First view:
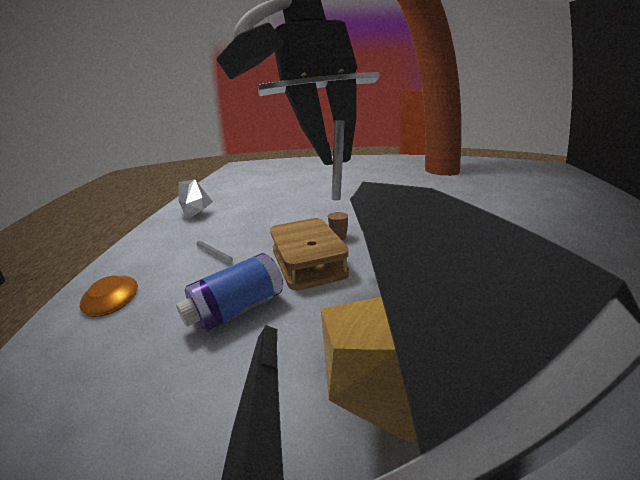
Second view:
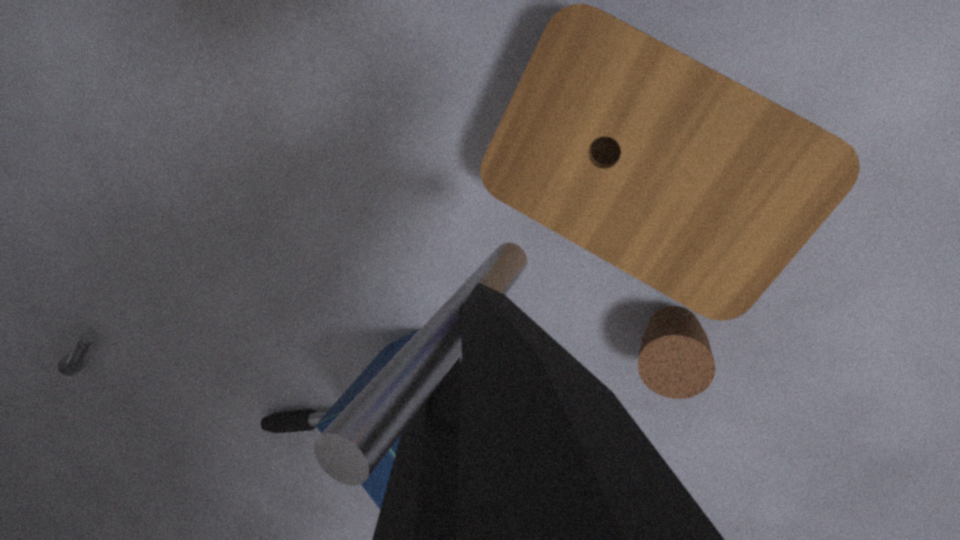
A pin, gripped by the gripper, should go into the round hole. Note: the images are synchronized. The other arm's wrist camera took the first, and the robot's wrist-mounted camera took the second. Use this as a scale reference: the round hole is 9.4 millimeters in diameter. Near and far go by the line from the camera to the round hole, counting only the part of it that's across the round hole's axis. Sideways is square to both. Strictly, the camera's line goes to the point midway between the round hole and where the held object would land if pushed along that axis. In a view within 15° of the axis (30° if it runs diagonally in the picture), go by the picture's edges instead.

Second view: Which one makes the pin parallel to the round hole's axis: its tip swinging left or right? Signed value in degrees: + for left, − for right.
3.5
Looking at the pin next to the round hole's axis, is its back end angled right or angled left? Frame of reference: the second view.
Left
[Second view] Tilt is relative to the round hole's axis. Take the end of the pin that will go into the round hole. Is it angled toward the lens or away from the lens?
Toward the lens
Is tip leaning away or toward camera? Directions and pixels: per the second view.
toward
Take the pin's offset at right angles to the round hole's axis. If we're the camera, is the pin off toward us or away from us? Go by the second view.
away from us
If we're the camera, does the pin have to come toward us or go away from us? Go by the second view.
toward us
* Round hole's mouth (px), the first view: (311, 243)
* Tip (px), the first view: (335, 198)
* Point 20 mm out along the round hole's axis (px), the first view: (310, 224)
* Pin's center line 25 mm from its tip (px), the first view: (337, 172)
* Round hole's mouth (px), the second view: (604, 152)
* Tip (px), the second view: (510, 259)
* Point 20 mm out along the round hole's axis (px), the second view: (597, 166)
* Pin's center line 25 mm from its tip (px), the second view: (471, 304)
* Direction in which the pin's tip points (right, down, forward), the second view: [0.36, -0.39, 0.85]
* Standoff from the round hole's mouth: 44 mm
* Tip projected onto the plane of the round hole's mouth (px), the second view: (543, 210)
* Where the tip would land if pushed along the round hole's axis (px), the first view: (337, 241)
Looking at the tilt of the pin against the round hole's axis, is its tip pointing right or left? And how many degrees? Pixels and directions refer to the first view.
4.9 degrees left
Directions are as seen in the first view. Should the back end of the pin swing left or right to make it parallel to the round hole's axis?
Left
